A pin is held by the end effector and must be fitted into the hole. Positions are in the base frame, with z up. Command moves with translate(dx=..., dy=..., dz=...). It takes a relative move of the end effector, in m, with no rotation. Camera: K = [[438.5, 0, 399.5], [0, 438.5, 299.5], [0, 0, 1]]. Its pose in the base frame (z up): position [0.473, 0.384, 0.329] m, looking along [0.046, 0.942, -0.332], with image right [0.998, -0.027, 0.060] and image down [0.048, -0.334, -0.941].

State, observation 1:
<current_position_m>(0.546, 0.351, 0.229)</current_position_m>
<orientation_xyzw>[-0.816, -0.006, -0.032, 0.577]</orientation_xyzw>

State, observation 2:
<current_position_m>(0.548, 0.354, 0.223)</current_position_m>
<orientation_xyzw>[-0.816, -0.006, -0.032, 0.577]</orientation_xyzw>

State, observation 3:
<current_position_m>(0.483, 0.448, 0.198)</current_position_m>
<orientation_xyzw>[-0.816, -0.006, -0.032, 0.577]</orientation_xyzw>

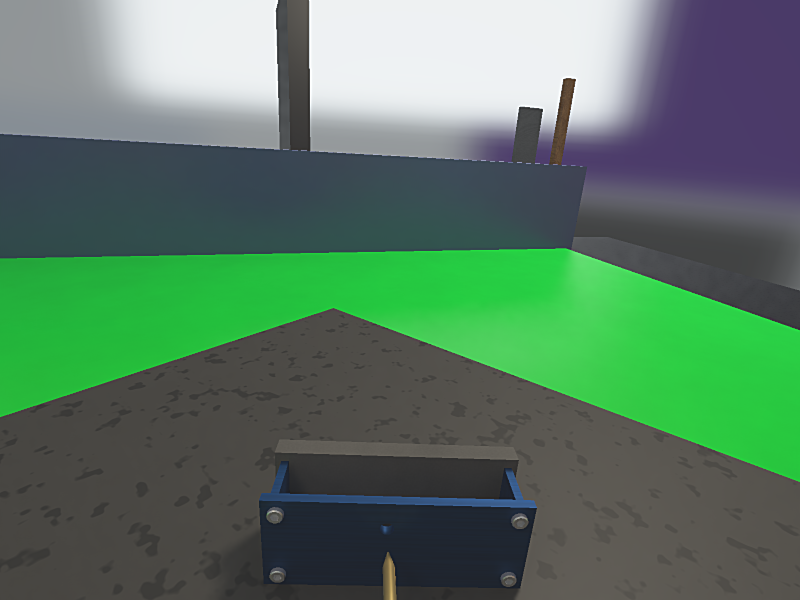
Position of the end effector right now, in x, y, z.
(0.483, 0.448, 0.198)
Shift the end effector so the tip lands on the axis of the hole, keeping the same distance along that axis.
translate(dx=-0.001, dy=0.000, dz=0.005)
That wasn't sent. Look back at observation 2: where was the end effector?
(0.548, 0.354, 0.223)
